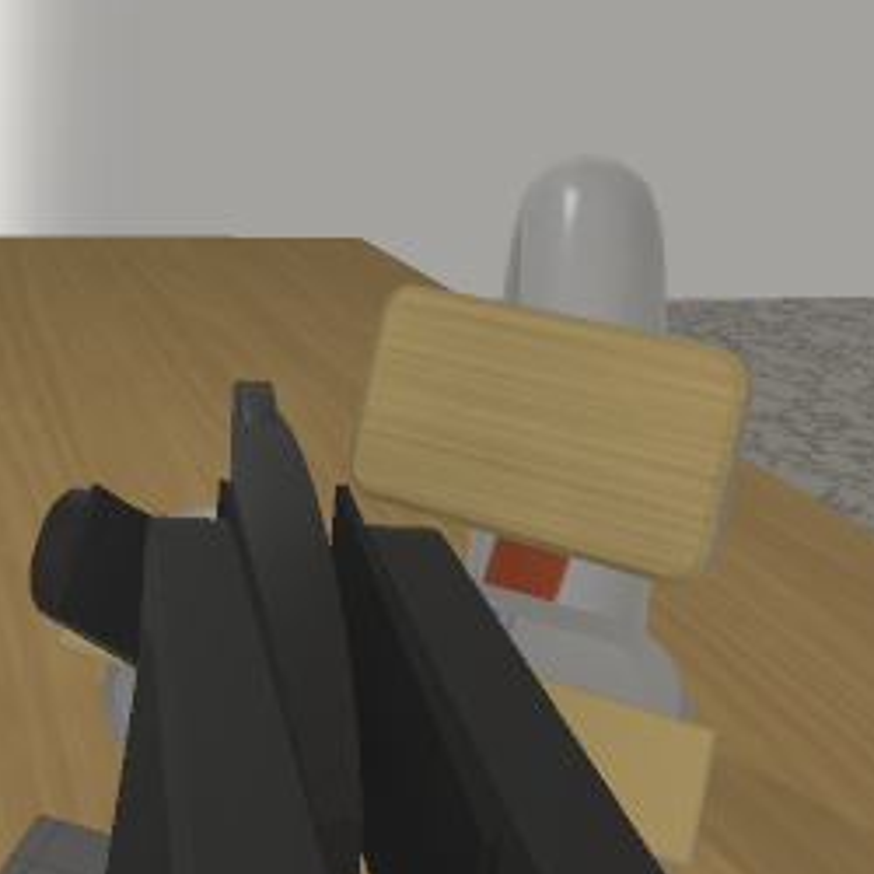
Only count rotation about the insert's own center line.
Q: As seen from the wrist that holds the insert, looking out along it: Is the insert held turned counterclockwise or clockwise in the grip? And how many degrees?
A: counterclockwise, 2.1 deg
